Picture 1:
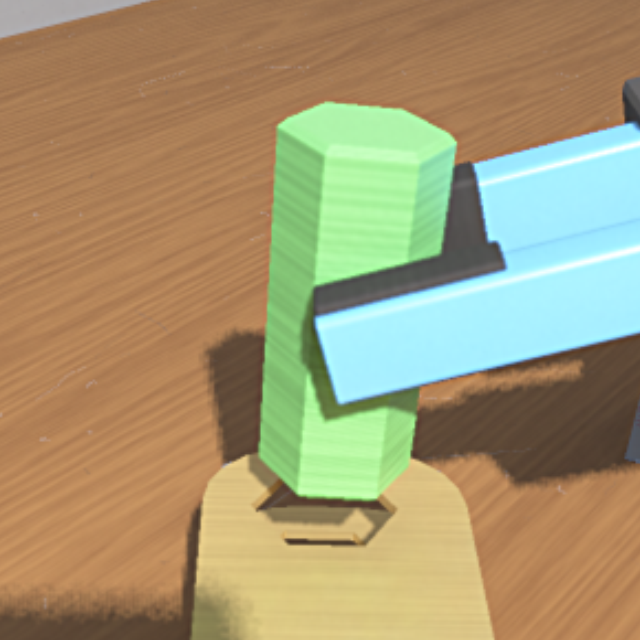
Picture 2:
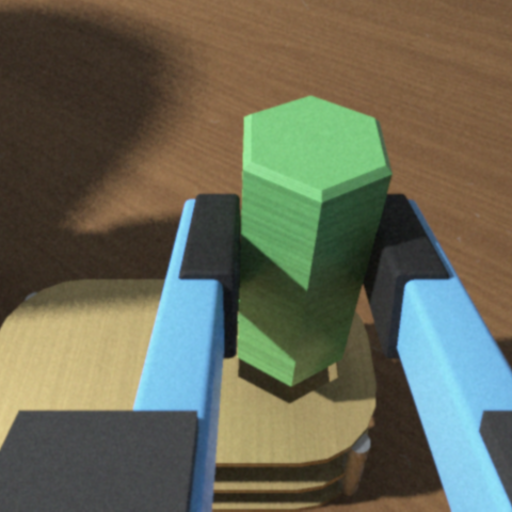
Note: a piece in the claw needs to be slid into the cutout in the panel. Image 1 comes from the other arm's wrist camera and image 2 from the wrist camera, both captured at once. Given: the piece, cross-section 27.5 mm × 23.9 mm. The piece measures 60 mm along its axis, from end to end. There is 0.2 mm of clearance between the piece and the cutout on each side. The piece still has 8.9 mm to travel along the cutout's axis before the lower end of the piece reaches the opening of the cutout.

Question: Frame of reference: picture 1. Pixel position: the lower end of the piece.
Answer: (333,467)

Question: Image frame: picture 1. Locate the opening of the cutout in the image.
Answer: (324,507)

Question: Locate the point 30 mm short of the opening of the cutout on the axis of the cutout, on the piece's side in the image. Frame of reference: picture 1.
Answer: (333,362)

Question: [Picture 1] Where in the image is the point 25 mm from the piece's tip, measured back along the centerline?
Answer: (346,339)

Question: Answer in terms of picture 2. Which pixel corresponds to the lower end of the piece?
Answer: (288,334)

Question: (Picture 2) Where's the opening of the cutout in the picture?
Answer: (287,351)

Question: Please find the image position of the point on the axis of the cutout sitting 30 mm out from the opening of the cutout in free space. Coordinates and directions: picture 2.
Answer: (292,273)

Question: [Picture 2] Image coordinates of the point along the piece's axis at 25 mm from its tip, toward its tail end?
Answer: (297,268)

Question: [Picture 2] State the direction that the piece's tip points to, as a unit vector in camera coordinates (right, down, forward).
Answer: [-0.04, 0.72, 0.70]

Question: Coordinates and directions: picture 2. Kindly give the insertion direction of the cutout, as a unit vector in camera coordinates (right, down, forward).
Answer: [0.00, 0.74, 0.67]

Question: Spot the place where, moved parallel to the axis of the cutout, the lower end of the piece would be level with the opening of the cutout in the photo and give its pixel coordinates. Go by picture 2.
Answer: (287,355)

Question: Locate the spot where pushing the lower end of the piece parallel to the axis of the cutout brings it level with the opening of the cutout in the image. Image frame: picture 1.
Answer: (331,507)

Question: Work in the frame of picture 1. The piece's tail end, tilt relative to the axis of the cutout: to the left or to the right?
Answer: right

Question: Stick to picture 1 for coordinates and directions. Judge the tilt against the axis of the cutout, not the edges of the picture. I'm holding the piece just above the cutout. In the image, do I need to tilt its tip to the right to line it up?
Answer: Yes

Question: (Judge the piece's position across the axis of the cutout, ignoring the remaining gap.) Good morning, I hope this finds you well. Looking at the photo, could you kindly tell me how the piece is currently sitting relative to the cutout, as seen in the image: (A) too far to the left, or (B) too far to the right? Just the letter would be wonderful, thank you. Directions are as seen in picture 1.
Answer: B

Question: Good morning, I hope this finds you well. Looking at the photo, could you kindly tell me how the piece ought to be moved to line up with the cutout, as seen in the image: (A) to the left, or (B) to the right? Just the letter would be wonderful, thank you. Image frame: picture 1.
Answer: A

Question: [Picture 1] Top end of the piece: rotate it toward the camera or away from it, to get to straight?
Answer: Toward

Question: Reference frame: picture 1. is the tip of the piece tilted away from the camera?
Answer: no

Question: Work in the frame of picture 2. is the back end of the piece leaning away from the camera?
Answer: no
